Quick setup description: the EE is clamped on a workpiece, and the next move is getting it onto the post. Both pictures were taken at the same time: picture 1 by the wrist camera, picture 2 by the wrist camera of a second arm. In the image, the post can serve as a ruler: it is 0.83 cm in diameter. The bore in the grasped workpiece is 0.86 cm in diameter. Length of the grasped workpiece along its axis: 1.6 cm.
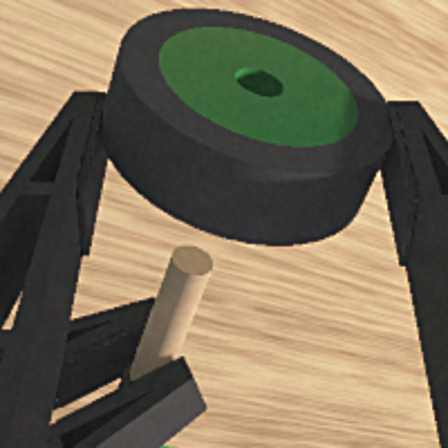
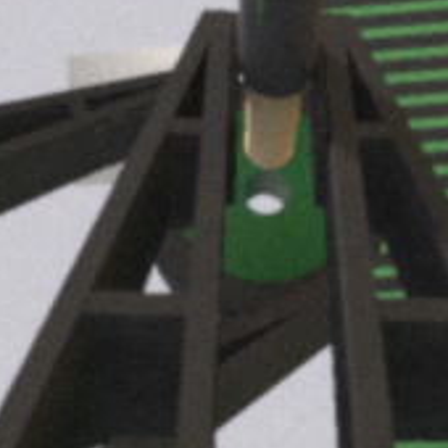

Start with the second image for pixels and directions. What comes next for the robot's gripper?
It's lined up and straight, so slide it straight on.
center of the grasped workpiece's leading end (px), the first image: (232, 154)
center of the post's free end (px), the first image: (192, 259)
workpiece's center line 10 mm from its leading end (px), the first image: (249, 108)
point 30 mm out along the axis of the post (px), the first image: (239, 136)
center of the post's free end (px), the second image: (269, 145)
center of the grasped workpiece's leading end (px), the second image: (266, 191)
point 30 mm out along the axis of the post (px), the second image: (265, 198)
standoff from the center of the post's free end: 25.9 mm
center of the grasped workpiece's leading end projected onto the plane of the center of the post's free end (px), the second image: (270, 145)
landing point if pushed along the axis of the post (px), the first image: (192, 259)

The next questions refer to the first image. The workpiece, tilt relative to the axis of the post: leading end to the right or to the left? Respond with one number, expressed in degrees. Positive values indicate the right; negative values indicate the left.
0

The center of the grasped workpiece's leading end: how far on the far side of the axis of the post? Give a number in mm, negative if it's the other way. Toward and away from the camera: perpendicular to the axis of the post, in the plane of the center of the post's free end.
+0.1
